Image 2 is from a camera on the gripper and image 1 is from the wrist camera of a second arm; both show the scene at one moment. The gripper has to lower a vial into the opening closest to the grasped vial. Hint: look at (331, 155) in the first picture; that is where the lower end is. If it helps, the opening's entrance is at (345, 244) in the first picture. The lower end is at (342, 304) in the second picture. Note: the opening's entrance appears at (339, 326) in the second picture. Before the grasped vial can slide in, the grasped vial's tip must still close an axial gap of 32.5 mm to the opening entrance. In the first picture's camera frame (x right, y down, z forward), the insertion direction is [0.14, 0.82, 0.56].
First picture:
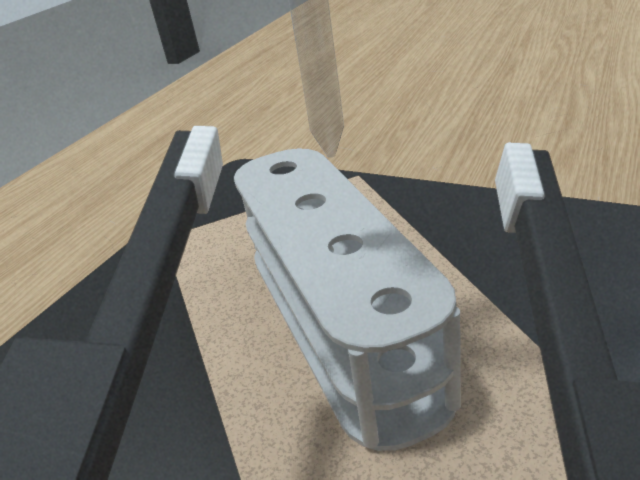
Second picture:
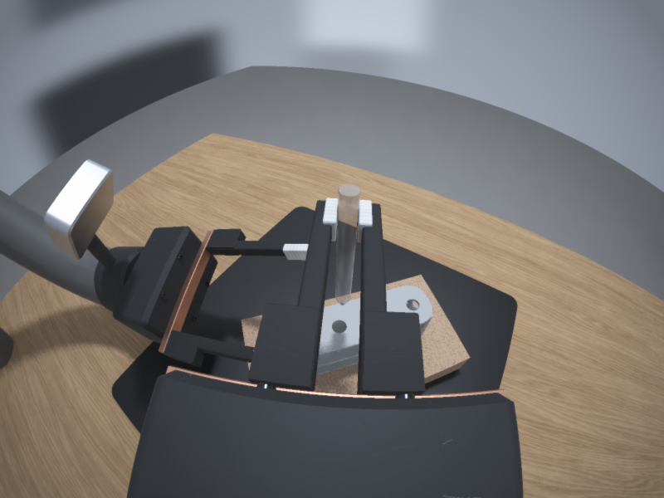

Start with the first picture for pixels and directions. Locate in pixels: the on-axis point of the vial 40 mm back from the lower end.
(311, 21)

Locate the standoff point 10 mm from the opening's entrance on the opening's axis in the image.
(341, 219)

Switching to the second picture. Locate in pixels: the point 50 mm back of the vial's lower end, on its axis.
(345, 255)

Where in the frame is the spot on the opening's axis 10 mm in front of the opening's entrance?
(339, 320)

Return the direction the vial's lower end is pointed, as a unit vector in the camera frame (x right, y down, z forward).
[-0.01, 0.69, 0.72]

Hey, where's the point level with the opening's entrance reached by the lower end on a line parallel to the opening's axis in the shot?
(340, 326)

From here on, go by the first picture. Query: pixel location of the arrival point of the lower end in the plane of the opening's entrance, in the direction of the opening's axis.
(343, 242)

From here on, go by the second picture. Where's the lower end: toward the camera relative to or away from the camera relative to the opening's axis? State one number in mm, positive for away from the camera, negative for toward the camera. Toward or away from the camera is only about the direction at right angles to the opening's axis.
+0.5
